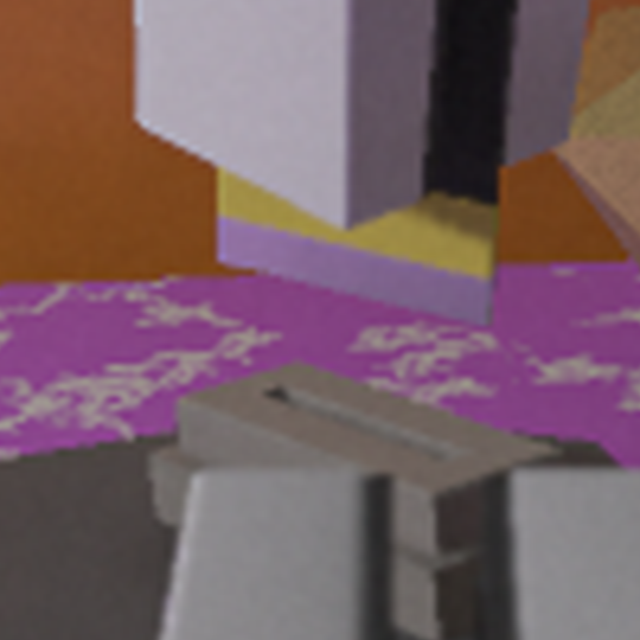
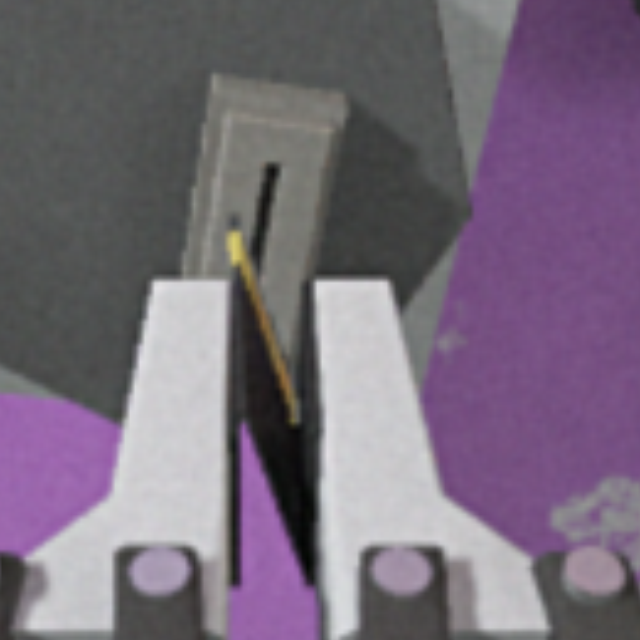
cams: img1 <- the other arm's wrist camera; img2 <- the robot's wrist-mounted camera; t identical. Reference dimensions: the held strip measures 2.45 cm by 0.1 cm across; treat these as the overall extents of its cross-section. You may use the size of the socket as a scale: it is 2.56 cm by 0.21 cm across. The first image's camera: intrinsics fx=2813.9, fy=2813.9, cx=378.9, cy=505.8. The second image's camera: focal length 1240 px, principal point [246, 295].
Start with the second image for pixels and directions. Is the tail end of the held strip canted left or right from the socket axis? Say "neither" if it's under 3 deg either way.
neither
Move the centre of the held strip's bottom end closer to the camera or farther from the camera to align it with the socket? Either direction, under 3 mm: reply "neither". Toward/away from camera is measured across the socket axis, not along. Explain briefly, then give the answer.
The second image: leading end at [261, 298], socket at [257, 259]
The first image: leading end at [352, 291], socket at [361, 421]
Let g be the gap along the axis, d the offset away from the second image's camera, and s the offset to the right in the second image
s ≈ -0.1 mm
In the second image it looks 4.7 mm out along the axis: 0.39 g + 0.92 d = 4.7
In the first image it looks 10.4 mm out along the axis: 0.95 g - 0.2 d + 0.24 s = 10.4
Solving: g = 11.1 mm, d = 0.4 mm
Answer: neither
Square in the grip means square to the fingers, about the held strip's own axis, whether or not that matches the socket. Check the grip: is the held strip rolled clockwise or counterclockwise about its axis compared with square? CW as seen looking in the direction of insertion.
Counterclockwise
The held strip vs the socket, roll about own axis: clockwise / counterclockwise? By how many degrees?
26 deg counterclockwise
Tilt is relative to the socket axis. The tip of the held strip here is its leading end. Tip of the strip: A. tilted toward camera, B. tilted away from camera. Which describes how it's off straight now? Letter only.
A
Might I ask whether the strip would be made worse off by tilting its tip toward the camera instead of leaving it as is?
Yes
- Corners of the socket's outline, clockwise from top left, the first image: [263, 393], [283, 387], [467, 452], [446, 459]
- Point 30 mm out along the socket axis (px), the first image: [326, 56]
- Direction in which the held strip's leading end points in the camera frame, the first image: [-0.03, 0.88, 0.46]
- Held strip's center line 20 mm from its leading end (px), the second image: [269, 405]
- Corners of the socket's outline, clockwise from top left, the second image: [265, 164], [282, 166], [249, 348], [233, 346]
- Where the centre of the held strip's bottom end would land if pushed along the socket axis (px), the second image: [256, 262]
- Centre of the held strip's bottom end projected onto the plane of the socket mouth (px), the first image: [364, 422]
